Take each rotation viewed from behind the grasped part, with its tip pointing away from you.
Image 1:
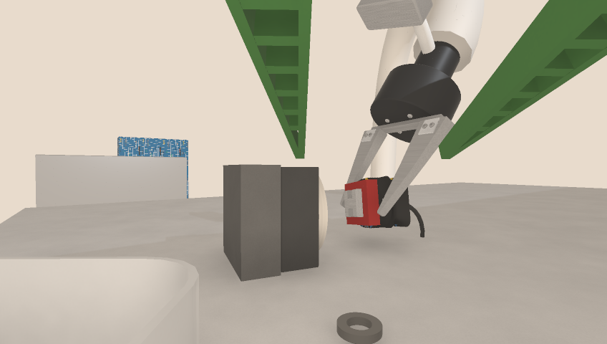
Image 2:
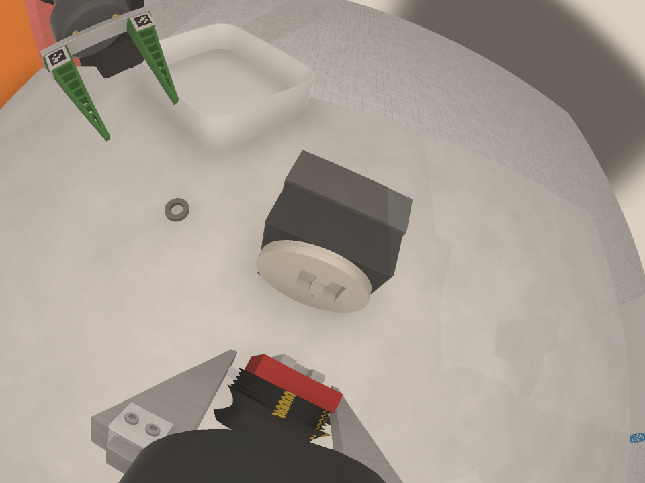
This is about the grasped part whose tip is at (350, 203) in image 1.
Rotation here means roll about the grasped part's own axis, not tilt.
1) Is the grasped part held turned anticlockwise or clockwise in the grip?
clockwise
